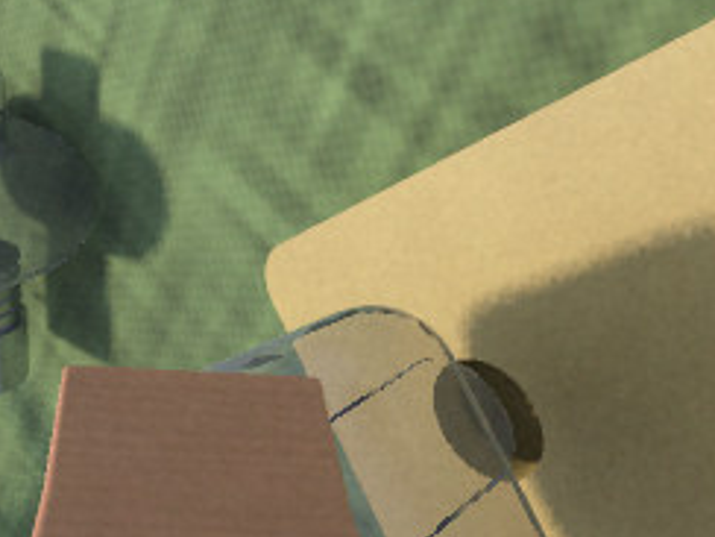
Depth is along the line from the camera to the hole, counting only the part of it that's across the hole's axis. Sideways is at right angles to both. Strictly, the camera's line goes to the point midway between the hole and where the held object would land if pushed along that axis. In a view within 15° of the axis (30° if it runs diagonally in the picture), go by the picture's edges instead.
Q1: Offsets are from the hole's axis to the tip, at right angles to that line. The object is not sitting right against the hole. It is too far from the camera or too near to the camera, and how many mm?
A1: Too near to the camera, by 6.0 mm.

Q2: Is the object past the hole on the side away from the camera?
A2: No

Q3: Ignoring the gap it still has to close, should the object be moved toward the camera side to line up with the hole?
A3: No

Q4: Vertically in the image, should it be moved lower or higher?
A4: Lower

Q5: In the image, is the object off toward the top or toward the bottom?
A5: Top
